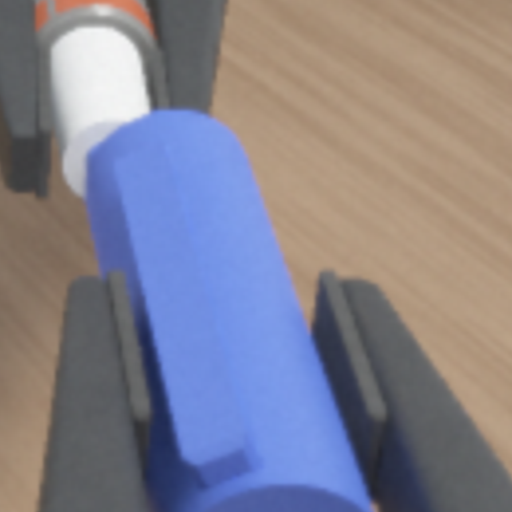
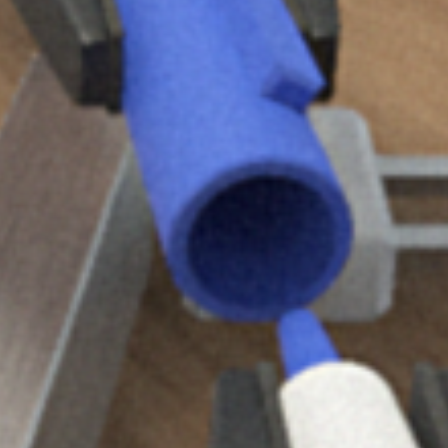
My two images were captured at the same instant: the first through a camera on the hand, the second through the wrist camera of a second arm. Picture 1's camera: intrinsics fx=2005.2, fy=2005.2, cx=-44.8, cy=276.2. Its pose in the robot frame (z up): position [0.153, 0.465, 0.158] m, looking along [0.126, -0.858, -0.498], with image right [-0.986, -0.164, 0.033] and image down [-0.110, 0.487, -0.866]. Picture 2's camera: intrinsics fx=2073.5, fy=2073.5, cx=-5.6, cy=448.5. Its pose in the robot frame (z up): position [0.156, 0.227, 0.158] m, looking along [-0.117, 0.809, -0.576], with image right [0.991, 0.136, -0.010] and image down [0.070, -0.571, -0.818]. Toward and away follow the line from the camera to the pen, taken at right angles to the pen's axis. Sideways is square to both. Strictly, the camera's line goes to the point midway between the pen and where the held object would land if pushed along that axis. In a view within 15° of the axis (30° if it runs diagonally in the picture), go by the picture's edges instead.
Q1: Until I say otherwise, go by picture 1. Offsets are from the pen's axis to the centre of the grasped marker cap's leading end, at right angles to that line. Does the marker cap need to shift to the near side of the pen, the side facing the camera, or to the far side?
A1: far
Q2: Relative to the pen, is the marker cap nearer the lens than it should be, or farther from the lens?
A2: Nearer
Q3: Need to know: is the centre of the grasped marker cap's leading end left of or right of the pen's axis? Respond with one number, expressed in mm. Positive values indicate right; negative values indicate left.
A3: 4
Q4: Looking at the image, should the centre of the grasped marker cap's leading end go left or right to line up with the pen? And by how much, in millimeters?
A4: Left, 4 mm
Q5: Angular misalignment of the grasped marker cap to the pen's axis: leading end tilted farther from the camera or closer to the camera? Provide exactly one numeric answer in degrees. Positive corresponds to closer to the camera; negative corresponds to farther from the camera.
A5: 0
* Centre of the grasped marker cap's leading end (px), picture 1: (166, 181)
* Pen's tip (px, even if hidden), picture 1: (125, 232)
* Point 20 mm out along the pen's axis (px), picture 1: (158, 391)
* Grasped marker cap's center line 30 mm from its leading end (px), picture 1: (236, 434)
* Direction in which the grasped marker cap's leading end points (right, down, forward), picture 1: [-0.04, -0.52, 0.85]
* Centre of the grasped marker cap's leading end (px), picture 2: (261, 243)
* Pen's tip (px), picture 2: (297, 325)
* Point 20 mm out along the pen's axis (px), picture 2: (245, 182)
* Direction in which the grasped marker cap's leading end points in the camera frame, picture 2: [0.07, 0.55, -0.83]
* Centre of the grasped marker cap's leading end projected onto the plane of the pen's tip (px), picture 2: (265, 255)
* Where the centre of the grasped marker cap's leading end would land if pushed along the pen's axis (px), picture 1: (163, 171)
